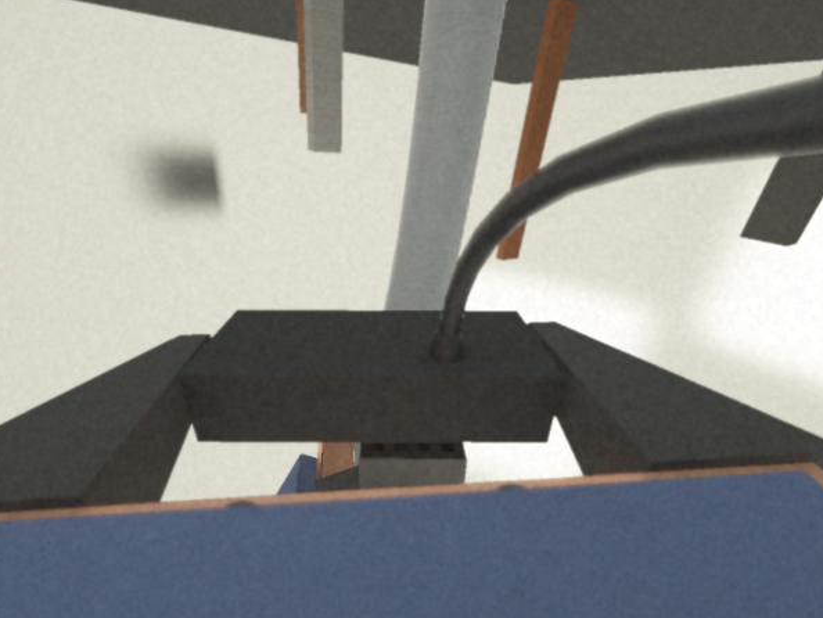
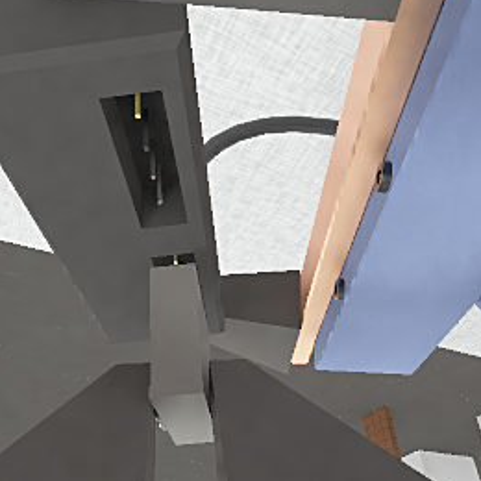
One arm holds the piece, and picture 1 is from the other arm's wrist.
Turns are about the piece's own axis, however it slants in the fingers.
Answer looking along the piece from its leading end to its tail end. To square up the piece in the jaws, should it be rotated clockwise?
no
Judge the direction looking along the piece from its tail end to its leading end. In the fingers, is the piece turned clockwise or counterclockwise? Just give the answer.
counterclockwise
